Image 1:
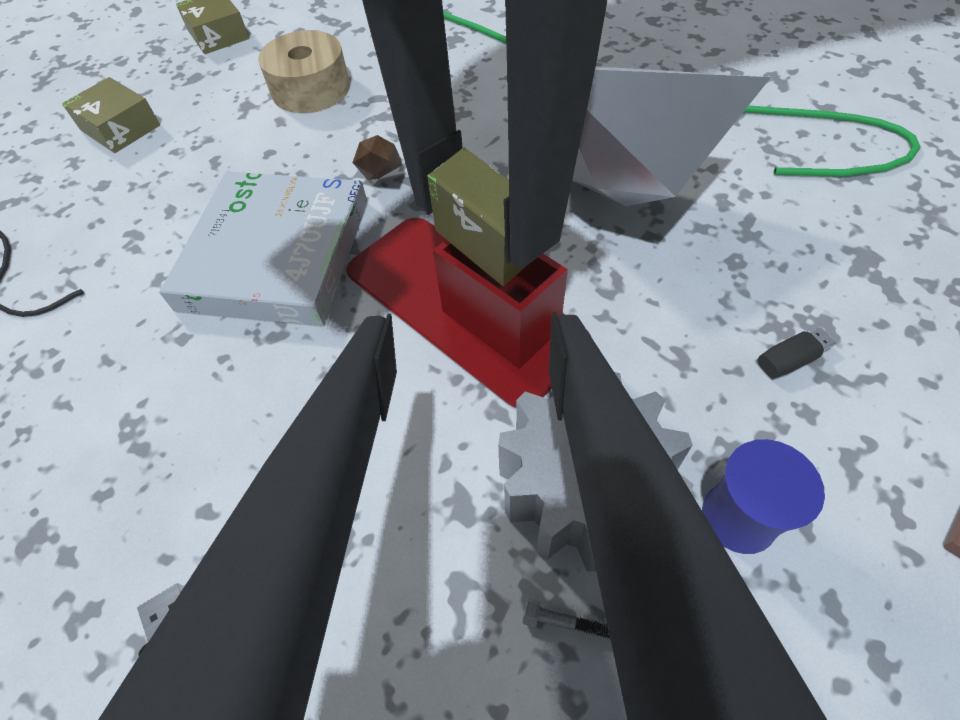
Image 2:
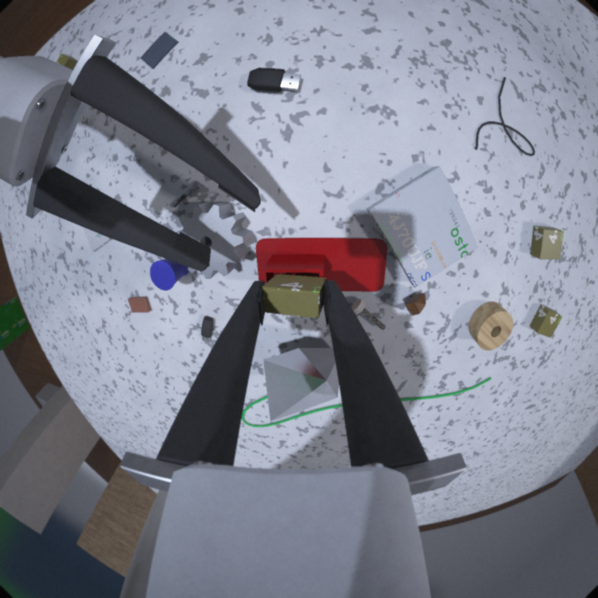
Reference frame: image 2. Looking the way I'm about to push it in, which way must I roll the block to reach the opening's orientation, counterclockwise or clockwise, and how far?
Counterclockwise, 2°.
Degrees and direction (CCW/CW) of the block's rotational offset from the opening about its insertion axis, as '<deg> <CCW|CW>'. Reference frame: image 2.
2 CW
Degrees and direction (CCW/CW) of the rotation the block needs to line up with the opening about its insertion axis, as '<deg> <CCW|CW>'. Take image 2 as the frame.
2 CCW
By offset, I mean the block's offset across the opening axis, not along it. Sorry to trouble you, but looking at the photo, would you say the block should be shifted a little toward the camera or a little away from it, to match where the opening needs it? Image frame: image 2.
away
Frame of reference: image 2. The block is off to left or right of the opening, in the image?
Right
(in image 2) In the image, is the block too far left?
No
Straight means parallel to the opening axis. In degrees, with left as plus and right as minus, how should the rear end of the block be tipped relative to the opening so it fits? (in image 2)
-8°
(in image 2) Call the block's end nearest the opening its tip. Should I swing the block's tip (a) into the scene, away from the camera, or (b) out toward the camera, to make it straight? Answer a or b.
b
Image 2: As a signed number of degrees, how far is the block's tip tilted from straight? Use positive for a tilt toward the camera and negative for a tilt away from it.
-3°
